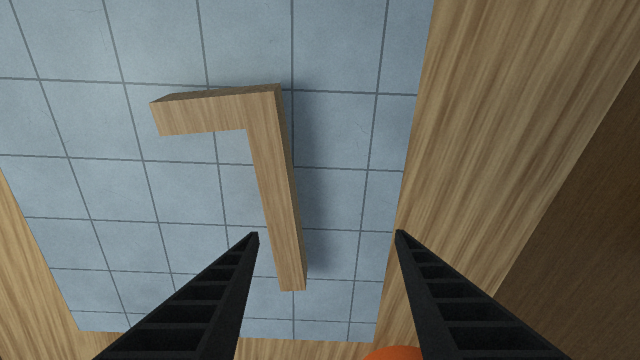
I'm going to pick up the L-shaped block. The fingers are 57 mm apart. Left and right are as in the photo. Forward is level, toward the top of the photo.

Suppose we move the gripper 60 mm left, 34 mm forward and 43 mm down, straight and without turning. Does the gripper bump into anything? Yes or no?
No

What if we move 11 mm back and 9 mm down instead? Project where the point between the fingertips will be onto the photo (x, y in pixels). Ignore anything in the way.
(326, 244)

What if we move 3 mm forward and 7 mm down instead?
(326, 222)

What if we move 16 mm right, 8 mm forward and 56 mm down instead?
(354, 164)
